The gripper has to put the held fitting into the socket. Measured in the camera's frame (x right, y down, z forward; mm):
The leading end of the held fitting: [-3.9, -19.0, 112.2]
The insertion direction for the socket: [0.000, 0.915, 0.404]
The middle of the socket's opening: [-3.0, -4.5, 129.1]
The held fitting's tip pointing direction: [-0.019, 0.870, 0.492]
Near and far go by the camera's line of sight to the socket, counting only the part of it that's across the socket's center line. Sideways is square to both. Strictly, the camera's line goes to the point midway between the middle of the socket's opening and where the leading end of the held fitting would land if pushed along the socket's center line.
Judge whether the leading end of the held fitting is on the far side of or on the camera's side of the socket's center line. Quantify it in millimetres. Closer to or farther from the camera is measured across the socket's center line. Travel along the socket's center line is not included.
camera's side, 9.6 mm

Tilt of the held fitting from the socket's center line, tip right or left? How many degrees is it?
left, 1°

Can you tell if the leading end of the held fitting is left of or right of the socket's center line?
left

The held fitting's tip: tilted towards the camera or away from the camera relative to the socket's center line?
away
